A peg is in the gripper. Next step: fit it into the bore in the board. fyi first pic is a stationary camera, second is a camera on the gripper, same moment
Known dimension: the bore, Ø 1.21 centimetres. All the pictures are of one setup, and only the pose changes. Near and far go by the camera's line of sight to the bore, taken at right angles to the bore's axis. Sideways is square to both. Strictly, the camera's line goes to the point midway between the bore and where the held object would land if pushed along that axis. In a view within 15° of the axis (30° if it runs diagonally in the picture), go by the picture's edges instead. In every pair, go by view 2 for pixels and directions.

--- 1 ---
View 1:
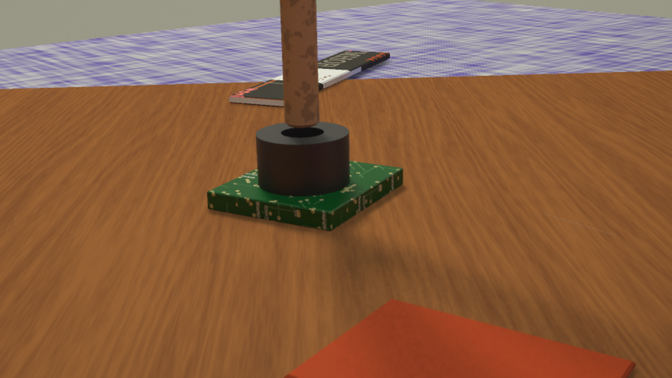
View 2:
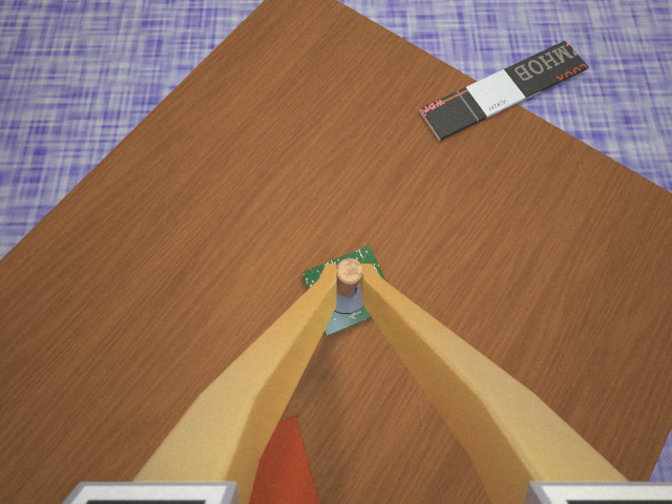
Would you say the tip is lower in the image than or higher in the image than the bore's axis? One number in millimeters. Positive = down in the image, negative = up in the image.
0.0

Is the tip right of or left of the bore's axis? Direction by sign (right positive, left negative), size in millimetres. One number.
0.0

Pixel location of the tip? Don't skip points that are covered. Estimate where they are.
(345, 287)

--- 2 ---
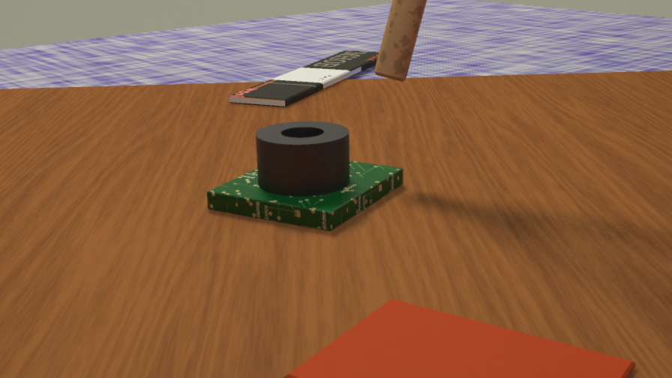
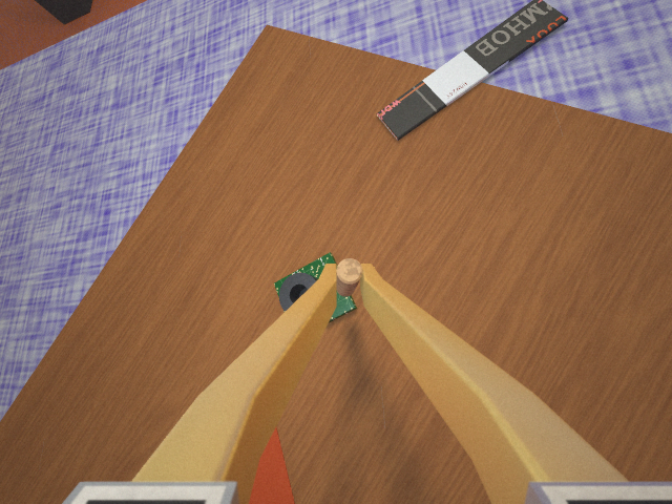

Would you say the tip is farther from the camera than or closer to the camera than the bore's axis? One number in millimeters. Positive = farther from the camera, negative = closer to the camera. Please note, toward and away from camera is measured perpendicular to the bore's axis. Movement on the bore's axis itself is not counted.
-29.6

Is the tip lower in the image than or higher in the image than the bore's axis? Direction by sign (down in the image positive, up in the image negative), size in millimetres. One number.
-12.2

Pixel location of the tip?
(345, 287)

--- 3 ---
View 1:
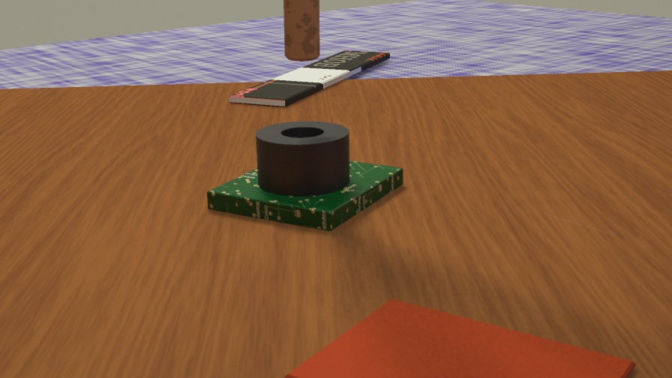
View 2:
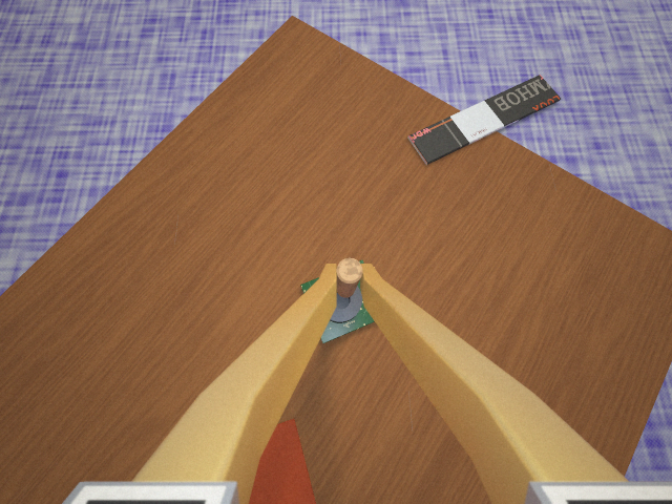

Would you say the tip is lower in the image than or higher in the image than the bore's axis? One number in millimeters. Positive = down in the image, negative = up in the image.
-2.8

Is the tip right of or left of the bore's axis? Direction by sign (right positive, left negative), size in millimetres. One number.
2.8

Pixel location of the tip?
(345, 288)

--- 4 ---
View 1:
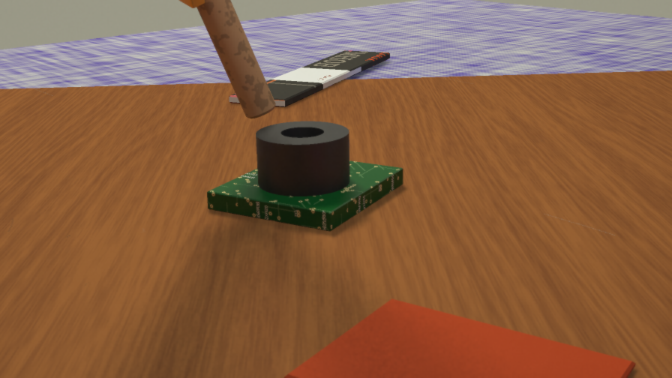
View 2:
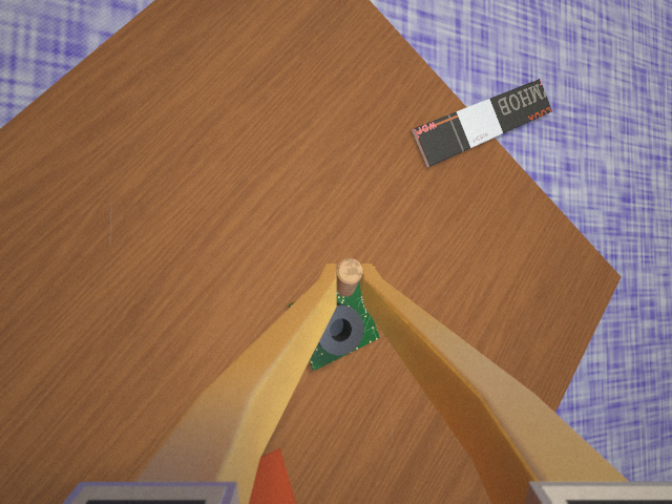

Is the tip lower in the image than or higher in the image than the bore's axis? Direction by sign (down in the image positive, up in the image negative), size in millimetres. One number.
-21.3

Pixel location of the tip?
(345, 287)

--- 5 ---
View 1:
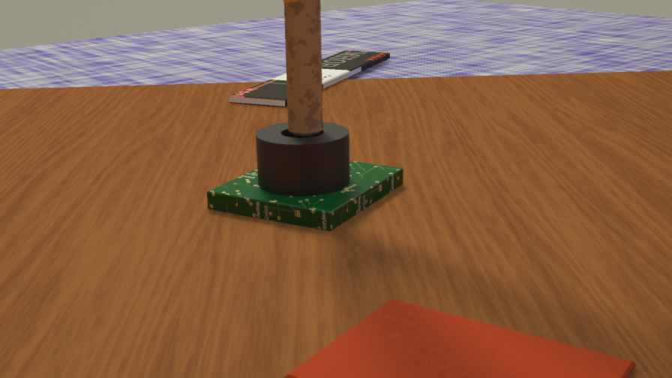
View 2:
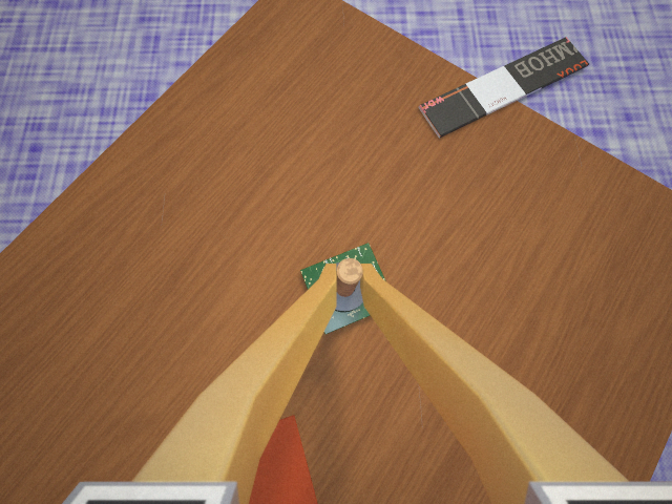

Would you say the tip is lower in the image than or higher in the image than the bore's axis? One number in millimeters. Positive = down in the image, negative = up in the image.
1.0

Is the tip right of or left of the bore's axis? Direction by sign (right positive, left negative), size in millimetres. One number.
0.4

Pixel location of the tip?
(345, 287)
